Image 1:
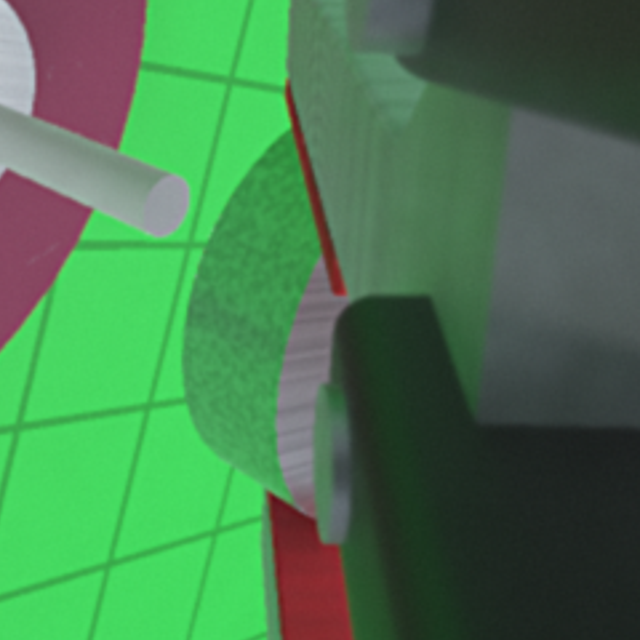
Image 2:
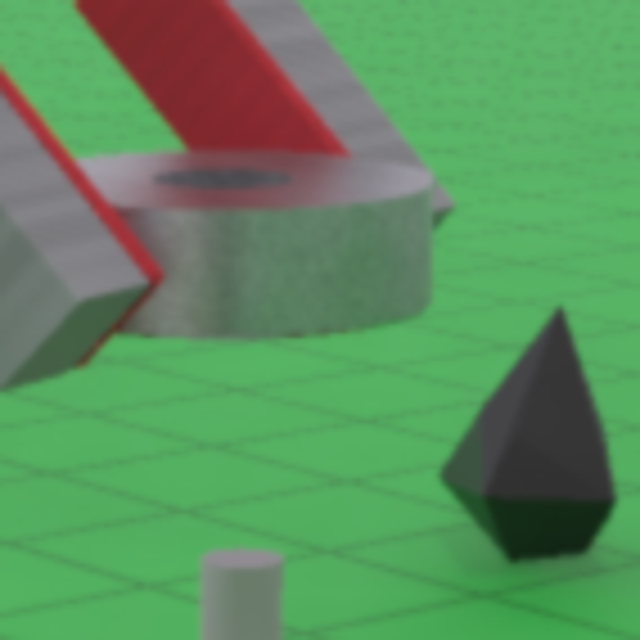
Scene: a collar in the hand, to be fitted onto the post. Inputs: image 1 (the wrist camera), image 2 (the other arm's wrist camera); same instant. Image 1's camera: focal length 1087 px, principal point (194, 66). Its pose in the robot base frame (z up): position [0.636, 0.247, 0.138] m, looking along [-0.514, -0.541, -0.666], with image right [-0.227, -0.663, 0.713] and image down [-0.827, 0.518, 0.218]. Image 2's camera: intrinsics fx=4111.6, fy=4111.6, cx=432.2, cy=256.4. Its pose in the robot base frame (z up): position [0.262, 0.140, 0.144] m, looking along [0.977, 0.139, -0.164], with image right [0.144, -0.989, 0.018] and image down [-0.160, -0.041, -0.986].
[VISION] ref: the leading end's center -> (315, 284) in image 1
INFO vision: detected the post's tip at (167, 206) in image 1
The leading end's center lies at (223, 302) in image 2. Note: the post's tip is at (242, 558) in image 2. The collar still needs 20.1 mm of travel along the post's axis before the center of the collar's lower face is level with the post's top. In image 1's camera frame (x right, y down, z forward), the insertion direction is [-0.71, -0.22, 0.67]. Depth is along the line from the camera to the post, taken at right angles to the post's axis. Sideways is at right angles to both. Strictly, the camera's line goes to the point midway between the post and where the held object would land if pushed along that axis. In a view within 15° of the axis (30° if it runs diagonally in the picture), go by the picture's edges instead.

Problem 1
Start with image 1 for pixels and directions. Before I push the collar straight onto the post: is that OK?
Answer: Yes. It's lined up and straight, so guide it straight on.
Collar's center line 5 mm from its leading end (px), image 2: (223, 239)
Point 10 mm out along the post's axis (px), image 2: (243, 433)
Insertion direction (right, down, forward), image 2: [-0.02, 0.99, 0.16]
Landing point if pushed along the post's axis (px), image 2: (221, 555)
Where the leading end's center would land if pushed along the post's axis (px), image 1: (153, 211)

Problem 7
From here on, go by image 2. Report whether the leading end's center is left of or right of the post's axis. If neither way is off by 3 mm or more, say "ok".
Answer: ok

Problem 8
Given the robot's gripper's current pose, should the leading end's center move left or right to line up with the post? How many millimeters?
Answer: 2 mm right
